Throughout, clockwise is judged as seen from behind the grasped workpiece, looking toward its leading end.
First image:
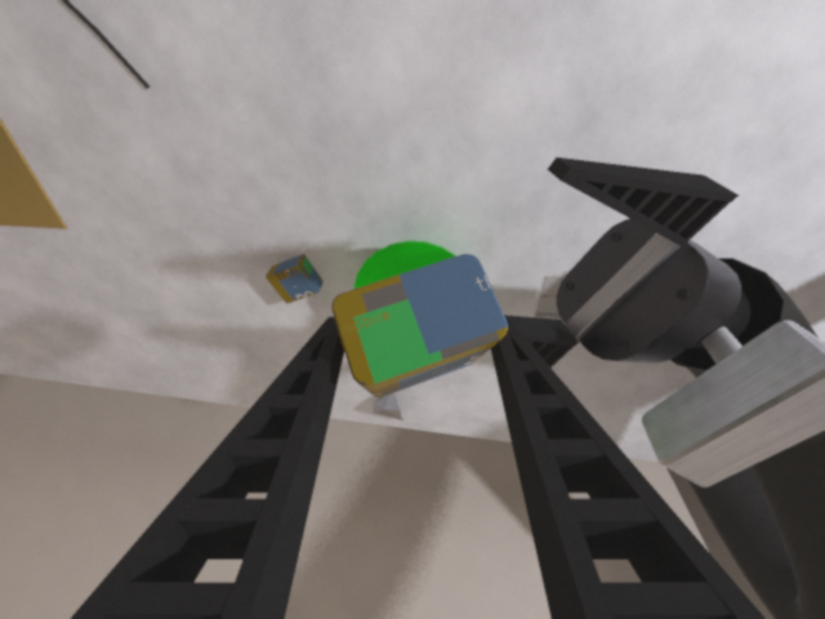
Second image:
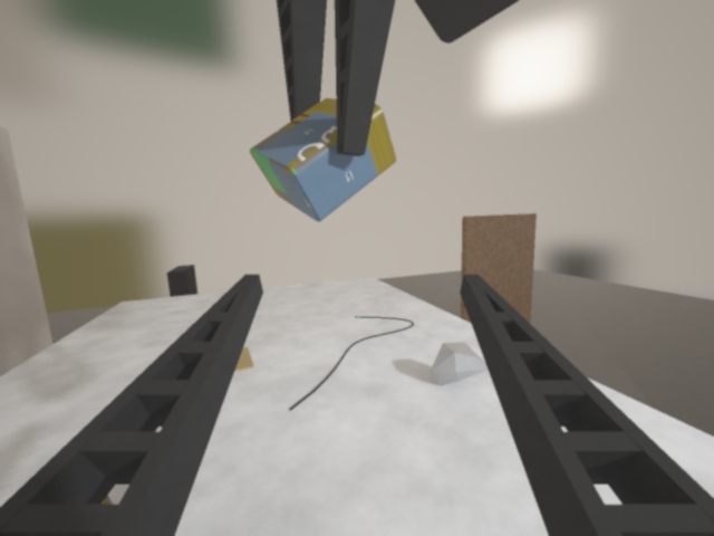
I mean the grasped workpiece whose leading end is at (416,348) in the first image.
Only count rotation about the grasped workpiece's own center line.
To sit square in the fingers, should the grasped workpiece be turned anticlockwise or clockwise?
Clockwise
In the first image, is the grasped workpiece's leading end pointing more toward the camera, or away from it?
Away
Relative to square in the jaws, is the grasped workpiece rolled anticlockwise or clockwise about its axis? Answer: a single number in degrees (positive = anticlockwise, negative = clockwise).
20
